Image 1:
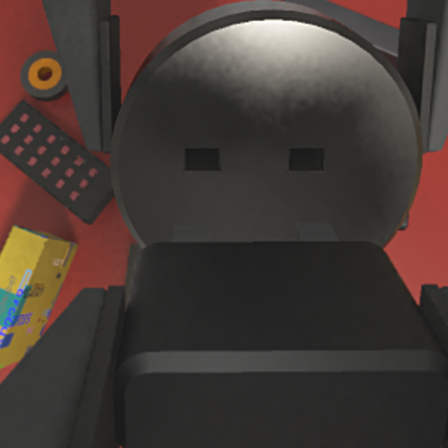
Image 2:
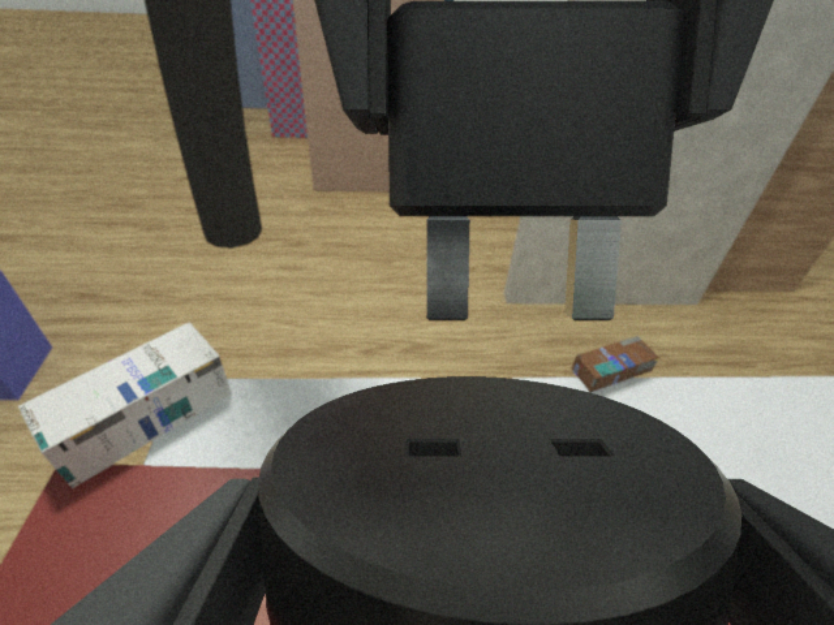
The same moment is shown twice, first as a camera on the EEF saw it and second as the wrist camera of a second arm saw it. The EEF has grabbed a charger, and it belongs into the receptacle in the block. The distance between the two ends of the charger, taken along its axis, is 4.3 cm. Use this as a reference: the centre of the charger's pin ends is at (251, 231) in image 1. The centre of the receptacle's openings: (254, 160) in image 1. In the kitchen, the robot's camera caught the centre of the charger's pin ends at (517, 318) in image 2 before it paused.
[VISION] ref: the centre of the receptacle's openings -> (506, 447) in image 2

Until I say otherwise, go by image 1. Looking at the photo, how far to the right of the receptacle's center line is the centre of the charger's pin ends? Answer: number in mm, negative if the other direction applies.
-3.6

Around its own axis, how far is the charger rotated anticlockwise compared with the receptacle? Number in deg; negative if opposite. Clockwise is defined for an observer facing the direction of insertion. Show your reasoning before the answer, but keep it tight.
Across its tip, its midline runs from (174, 231) to (328, 231)
Matched to the receptacle, that would run from (174, 231) to (328, 231)
So it's rolled about 0°
Answer: 0

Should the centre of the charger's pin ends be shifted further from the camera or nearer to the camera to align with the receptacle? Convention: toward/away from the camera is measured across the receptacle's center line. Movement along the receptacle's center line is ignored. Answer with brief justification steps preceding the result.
Image 1: tip at (251, 231), receptacle at (254, 160)
Image 2: tip at (517, 318), receptacle at (506, 447)
Let g be the gap along the axis, d the offset away from image 1's camera, and s the offset to the right in image 1
s ≈ -3.6 mm
In image 1 it looks 12.4 mm out along the axis: 0.39 g + 0.92 d + 0.03 s = 12.4
In image 2 it looks 19.4 mm out along the axis: 0.9 g + 0.39 d - 0.17 s = 19.4
Solving: g = 18.4 mm, d = 5.8 mm
Answer: nearer

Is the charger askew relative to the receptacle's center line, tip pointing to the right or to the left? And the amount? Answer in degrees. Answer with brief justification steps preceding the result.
Tip at (251, 231)
30 mm back along its center line: (272, 341)
If it were straight, that would be at (272, 343)
The difference has a component of 0.4 px to the right
At about 7.53 px/mm, that's 0.4 / 7.53 = 0.1 mm
Its tail end leans asin(0.1 / 30) = 0° that way
Answer: 0 deg
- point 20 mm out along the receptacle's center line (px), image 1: (265, 202)
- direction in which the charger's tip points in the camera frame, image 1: [-0.02, -0.25, 0.97]
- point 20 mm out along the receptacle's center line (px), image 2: (511, 315)
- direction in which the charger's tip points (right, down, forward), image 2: [0.00, 0.98, 0.20]
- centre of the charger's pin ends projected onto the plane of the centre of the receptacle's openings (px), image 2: (513, 428)
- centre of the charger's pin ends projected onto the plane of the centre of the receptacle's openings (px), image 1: (243, 189)
